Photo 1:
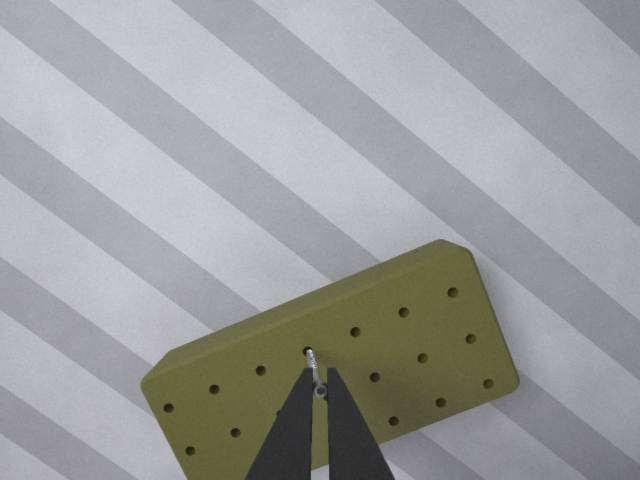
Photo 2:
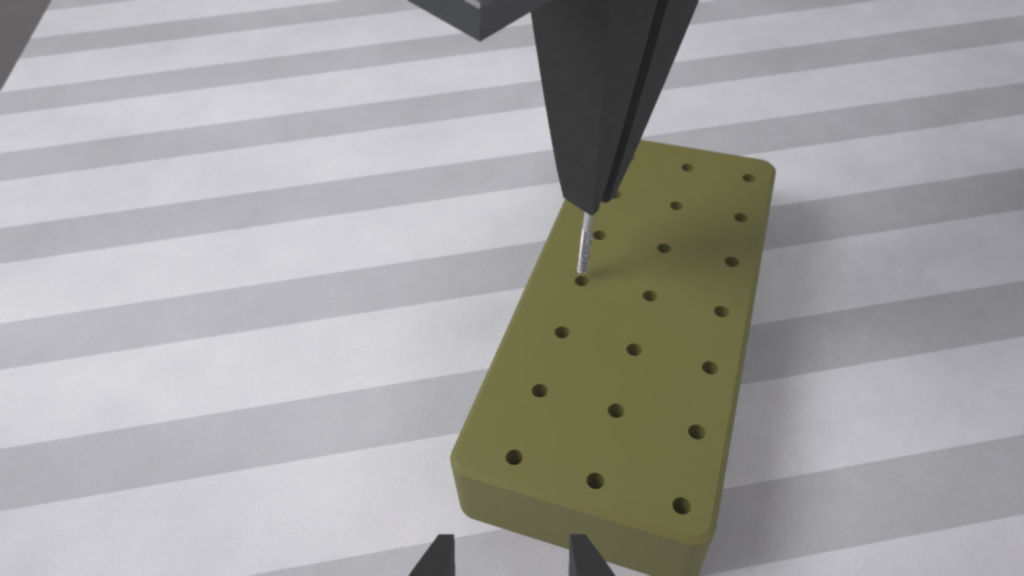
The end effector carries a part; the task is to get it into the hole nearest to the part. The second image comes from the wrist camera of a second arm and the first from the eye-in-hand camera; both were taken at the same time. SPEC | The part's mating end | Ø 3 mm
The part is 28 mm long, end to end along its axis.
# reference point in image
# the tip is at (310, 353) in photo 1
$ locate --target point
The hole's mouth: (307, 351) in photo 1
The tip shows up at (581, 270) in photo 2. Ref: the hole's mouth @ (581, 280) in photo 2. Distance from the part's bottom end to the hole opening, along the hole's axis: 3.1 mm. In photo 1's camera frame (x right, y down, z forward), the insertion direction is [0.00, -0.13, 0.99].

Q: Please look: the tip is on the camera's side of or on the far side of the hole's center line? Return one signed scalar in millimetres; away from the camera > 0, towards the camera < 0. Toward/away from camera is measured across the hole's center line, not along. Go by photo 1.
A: -0.8
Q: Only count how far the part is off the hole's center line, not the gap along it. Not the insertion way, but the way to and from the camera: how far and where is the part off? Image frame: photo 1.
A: 0.8 mm too close to the camera
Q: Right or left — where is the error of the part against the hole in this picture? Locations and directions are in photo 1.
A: Right
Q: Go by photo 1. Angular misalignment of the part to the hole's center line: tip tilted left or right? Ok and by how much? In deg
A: Left, 8 degrees
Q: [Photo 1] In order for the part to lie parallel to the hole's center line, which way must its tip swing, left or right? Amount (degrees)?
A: Right, 8 degrees
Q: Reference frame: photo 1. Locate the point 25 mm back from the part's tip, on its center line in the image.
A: (319, 386)
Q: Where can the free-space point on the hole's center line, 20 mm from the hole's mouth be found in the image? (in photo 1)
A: (305, 376)
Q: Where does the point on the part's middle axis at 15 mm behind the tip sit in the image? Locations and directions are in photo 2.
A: (587, 228)
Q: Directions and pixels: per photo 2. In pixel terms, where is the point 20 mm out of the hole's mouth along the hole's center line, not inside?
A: (583, 230)
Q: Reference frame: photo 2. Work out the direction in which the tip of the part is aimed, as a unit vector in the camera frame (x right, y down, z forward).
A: [-0.05, 0.75, 0.66]
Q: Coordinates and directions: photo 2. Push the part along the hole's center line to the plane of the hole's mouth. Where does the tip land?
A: (581, 277)
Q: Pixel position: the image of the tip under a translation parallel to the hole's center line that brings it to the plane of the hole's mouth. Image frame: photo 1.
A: (310, 349)
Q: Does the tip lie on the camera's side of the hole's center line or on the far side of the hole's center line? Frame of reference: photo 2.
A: Far side
